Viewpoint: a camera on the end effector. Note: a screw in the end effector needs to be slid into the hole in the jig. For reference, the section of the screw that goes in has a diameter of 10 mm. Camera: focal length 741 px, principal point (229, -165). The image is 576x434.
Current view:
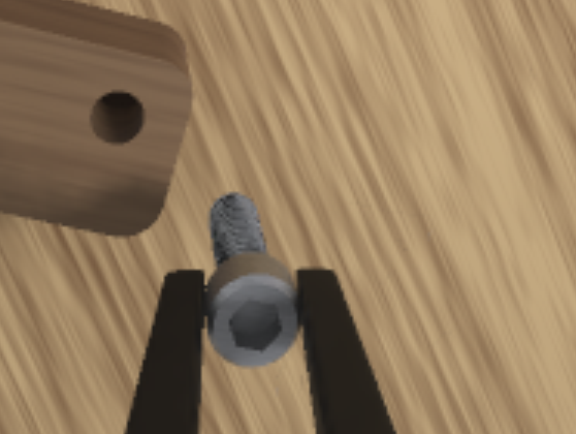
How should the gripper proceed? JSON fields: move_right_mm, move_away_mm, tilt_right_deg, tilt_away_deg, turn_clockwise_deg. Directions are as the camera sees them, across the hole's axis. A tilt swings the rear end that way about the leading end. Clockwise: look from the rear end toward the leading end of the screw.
{"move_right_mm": -21.6, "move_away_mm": -20.0, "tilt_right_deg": 0, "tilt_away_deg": 0, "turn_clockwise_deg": 0}
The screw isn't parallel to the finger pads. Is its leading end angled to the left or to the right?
Left
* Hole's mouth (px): (117, 117)
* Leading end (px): (232, 215)
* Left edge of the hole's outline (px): (90, 120)
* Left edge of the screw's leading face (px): (208, 218)
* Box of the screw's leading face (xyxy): [209, 191, 256, 238]
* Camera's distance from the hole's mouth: 16.4 cm
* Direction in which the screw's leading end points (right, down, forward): [-0.11, -0.05, 0.99]
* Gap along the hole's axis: 6 mm
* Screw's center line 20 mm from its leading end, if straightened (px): (245, 279)
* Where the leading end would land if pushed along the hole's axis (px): (229, 199)
